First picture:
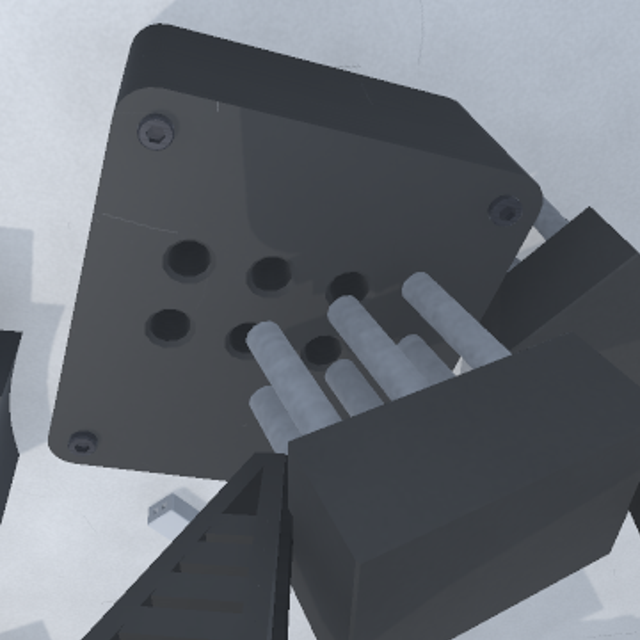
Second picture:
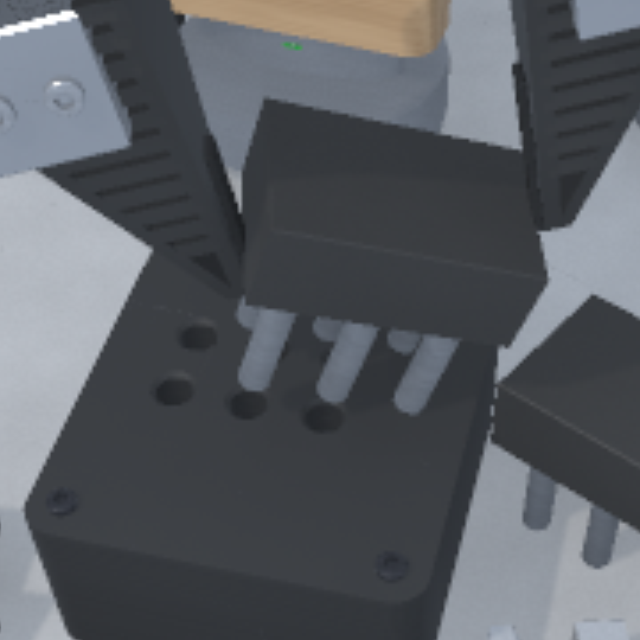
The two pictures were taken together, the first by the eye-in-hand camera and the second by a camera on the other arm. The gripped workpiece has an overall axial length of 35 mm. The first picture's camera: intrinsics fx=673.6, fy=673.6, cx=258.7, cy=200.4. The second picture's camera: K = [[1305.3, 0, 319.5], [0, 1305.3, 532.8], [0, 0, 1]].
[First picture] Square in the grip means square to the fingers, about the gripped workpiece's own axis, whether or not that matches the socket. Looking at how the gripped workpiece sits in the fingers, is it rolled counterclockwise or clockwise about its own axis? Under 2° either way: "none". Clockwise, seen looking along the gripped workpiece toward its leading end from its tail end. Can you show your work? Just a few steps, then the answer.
Across its leading end, its midline runs from [252, 371] to [420, 313]
Square in the fingers, that would run from [252, 373] to [420, 312]
So it's rolled about 1° clockwise
=> none
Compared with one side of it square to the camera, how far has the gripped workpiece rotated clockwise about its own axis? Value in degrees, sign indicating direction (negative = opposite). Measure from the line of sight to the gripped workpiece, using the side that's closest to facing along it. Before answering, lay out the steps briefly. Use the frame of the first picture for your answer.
Across its leading end, its midline runs from [252, 371] to [420, 313]
Square to the camera, that would run from [264, 400] to [415, 282]
So it's rolled about 29° clockwise
=> 29
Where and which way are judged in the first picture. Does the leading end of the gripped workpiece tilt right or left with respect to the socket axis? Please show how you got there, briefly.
Leading end at [340, 341]
30 mm back along its center line: [478, 520]
If it were straight, that would be at [397, 534]
The difference has a component of 85.7 px right
At about 9.48 px/mm, that's 85.7 / 9.48 = 9.0 mm
Its tail end leans asin(9.0 / 30) = 17° that way, so its leading end points left
=> left
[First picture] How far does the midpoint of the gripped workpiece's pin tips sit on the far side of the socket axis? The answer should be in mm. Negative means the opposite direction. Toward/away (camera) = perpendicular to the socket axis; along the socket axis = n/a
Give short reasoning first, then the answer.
The first picture: leading end at [340, 341], socket at [260, 310]
The second picture: leading end at [330, 359], socket at [259, 373]
Let g be the gap along the axis, d the offset away from the first picture's camera, and s the offset to the right in the first picture
s ≈ 10.3 mm
In the first picture it looks 6.1 mm out along the axis: 0.63 g + 0.78 d - 0.06 s = 6.1
In the second picture it looks 1.0 mm out along the axis: 0.69 g - 0.72 d + 0.08 s = 1.0
Solving: g = 5.0 mm, d = 4.6 mm
=> 4.6
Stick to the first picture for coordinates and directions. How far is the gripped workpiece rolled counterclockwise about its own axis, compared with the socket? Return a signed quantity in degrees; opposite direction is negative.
18
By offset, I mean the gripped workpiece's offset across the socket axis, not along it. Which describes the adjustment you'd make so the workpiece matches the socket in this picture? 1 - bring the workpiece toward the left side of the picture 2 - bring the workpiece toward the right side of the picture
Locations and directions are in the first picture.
1
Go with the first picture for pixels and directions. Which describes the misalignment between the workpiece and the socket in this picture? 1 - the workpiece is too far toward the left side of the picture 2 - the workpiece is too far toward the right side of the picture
2
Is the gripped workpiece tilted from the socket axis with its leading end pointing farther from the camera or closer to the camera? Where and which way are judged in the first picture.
closer
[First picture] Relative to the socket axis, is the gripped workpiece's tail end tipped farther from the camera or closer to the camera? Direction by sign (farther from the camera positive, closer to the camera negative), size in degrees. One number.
6
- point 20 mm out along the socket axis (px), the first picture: [275, 414]
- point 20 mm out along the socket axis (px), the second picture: [248, 276]
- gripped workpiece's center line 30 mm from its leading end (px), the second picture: [394, 212]
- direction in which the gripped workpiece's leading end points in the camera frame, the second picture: [-0.28, 0.55, 0.79]
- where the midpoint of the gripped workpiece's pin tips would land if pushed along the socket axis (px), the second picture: [331, 382]
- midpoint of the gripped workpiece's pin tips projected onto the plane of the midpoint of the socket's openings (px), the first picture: [333, 319]
